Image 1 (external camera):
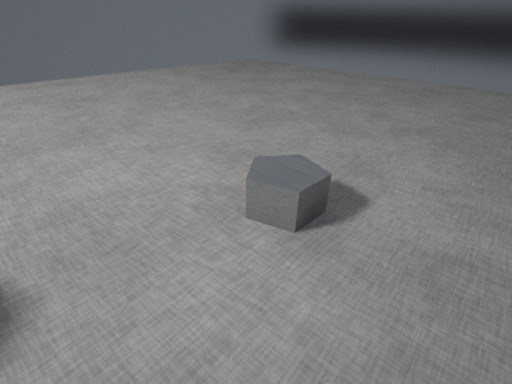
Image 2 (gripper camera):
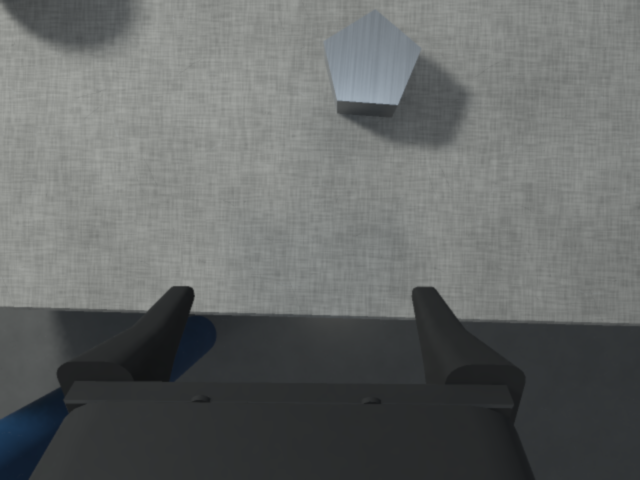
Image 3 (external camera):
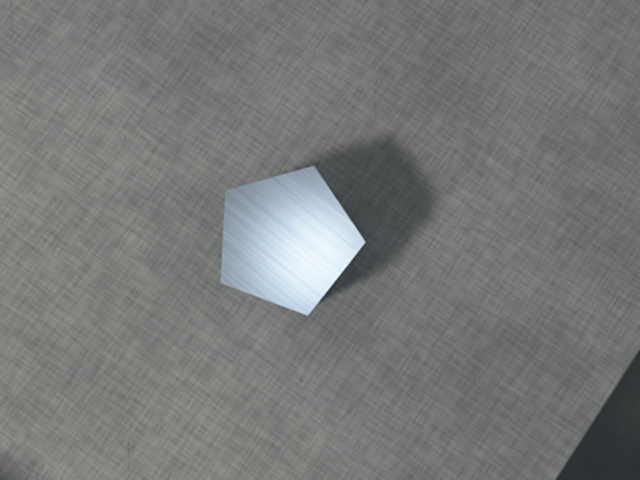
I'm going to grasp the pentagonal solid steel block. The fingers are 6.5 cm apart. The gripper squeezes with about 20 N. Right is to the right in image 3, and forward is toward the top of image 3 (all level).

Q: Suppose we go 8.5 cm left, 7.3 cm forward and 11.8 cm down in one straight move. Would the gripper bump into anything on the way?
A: No.
